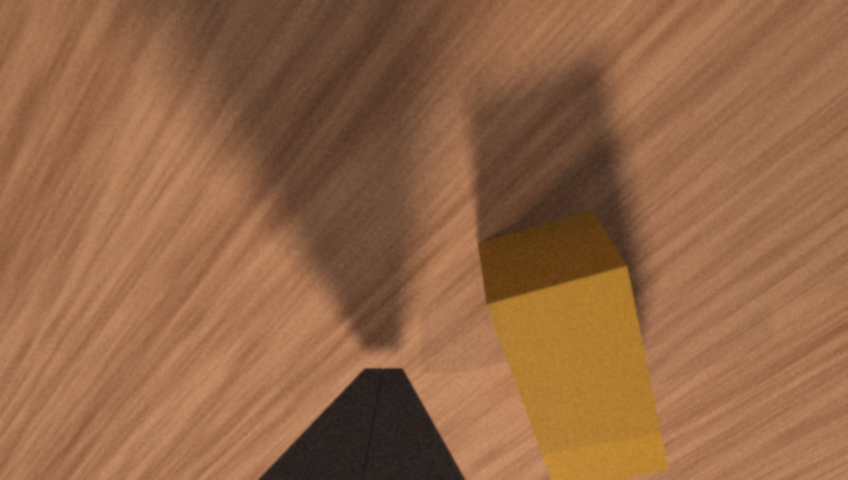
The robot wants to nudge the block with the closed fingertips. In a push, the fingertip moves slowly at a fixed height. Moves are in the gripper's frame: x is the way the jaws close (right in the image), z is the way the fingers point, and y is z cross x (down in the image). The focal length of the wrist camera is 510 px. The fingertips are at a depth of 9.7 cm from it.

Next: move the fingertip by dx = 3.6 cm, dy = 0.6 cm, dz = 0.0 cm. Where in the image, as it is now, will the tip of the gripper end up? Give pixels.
(570, 416)

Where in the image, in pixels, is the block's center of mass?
(573, 356)

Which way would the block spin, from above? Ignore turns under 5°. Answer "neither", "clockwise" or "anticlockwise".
anticlockwise

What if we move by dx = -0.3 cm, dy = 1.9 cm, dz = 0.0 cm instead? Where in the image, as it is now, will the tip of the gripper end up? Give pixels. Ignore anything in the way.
(377, 461)
